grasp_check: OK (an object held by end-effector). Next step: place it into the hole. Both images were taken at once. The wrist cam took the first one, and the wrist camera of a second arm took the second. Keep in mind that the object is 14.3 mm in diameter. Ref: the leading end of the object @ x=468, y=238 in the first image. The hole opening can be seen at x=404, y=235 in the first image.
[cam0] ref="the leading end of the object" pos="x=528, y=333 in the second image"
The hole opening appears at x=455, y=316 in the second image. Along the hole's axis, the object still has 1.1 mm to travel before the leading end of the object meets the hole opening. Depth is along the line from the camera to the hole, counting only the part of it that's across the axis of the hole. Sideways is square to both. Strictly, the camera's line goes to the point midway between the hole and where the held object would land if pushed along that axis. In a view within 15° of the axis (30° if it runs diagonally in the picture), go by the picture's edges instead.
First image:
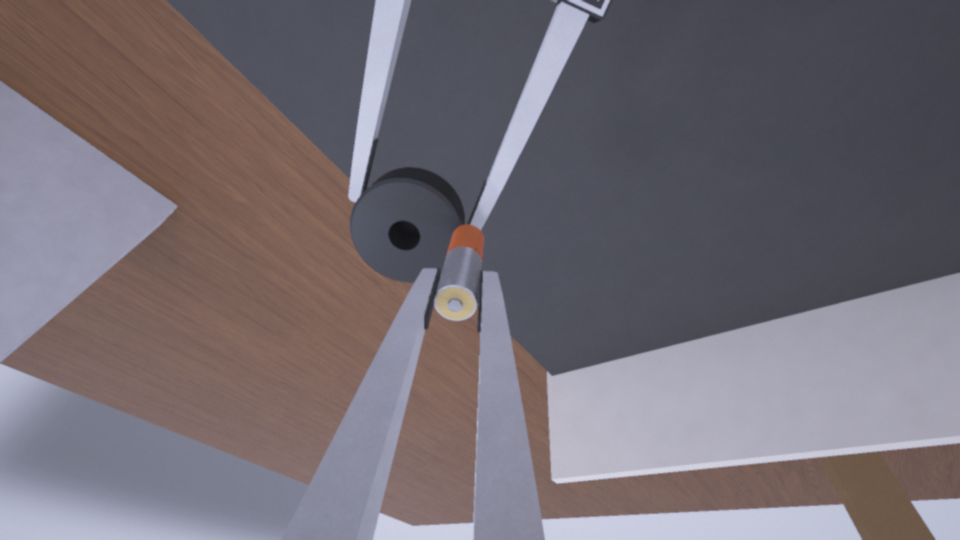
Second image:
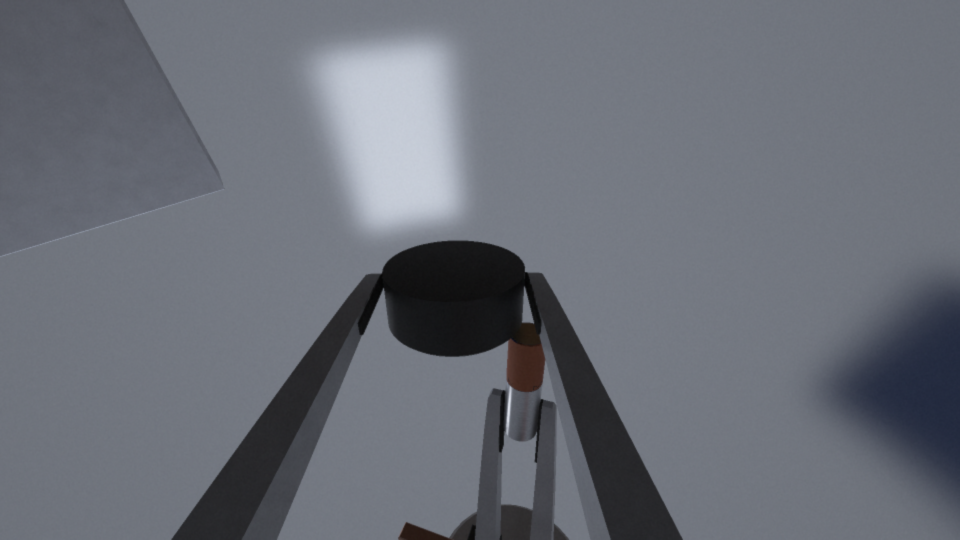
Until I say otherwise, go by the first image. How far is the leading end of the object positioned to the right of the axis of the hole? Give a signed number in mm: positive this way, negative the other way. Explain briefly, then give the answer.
Tip at x=468, y=238, hole at x=404, y=235
Gap along the axis ≈ 1.1 mm
Pushed straight in, it lands at x=468, y=238
Its miss has a component of 61.0 px to the right
Scale that way ≈ 2.23 px/mm
Offset = 61.0 / 2.23 = 27.4 mm
So: 27.4
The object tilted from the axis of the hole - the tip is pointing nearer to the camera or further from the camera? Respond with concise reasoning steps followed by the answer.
Tip at x=468, y=238
50 mm back along its center line: x=455, y=304
If it were straight, that would be at x=458, y=300
The difference has a component of 4.8 px further from the camera
At about 2.58 px/mm, that's 4.8 / 2.58 = 1.9 mm
Its rear end leans asin(1.9 / 50) = 2° that way, so its tip points nearer to the camera
So: Nearer
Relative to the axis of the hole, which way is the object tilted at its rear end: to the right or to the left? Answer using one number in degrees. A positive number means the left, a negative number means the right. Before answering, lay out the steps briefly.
Tip at x=468, y=238
50 mm back along its center line: x=455, y=304
If it were straight, that would be at x=458, y=300
The difference has a component of 1.3 px to the left
At about 3.04 px/mm, that's 1.3 / 3.04 = 0.4 mm
Its rear end leans asin(0.4 / 50) = 0° that way
So: 0
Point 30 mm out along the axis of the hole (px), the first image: x=387, y=266
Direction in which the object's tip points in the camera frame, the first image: [0.08, -0.49, 0.87]
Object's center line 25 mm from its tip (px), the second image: x=523, y=384
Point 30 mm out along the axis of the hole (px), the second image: x=457, y=376
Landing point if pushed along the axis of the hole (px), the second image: x=528, y=330
